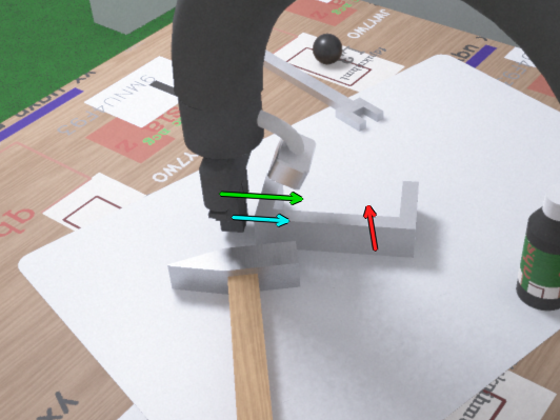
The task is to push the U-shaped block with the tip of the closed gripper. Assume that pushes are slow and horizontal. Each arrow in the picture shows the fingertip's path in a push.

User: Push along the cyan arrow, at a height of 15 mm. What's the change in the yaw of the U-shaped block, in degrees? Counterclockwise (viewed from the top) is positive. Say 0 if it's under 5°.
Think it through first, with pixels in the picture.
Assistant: The push goes from (233, 217) to (286, 220).
In the picture, it goes mostly right.
The center of mass is at (336, 222).
The push's line passes through the center of mass.
Pushing right, through the center of mass, slides it with almost no turn.
Answer: 0
